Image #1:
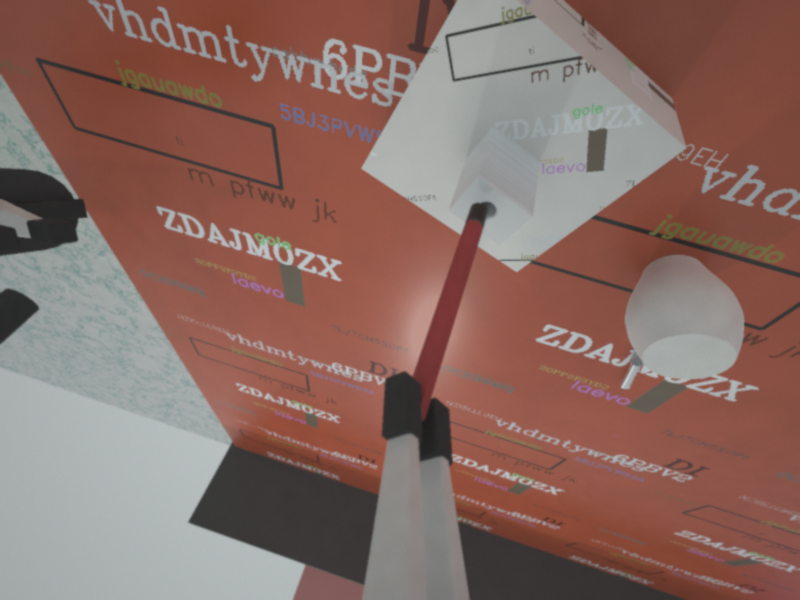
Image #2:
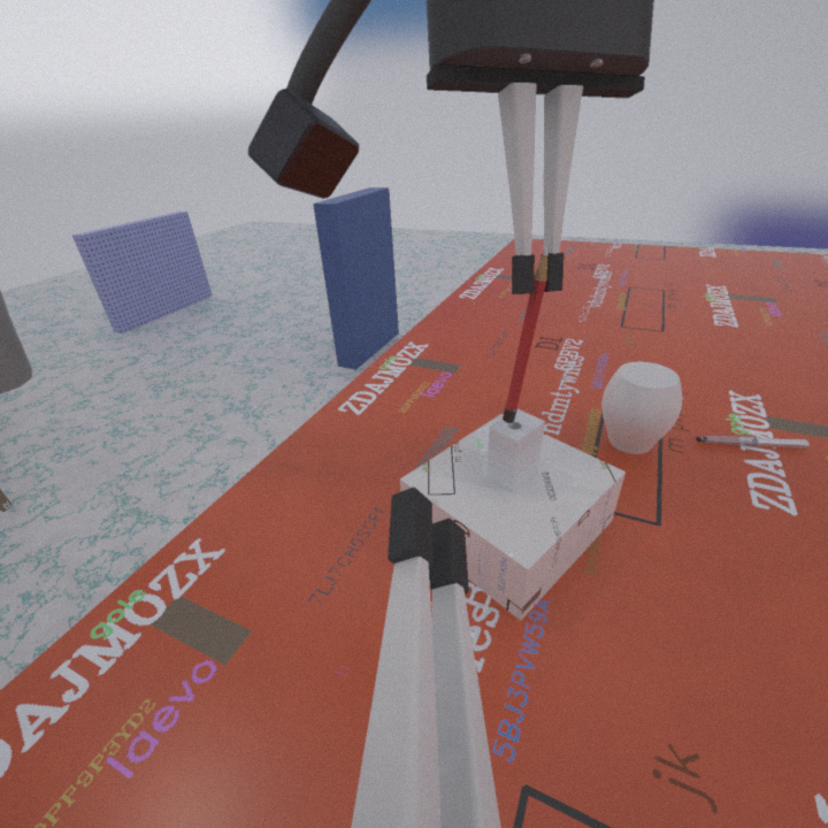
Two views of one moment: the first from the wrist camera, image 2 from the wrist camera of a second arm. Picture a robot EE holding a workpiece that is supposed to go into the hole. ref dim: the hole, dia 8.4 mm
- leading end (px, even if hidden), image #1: (479, 208)
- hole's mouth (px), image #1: (486, 210)
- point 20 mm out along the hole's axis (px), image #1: (478, 241)
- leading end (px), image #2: (508, 420)
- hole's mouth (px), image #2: (514, 424)
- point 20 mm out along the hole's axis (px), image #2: (517, 397)
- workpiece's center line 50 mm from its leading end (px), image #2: (524, 349)
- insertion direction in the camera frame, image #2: [0.04, 0.83, 0.55]
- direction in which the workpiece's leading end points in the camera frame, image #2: [-0.05, 0.79, 0.61]
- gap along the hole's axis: 4.5 mm
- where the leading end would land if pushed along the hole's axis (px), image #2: (507, 426)
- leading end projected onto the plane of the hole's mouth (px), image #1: (481, 201)
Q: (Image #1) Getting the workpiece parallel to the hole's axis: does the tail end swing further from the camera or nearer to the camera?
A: nearer
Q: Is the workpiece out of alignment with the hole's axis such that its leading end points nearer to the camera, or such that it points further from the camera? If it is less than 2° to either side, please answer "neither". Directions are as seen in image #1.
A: nearer
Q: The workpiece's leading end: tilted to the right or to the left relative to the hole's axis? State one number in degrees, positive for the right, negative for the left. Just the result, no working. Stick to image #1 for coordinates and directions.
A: +2
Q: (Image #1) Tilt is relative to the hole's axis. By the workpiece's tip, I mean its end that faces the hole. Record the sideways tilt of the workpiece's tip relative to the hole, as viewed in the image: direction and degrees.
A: Right, 2°
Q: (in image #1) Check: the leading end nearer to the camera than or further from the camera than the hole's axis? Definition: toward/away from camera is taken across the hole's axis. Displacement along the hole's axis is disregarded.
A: nearer
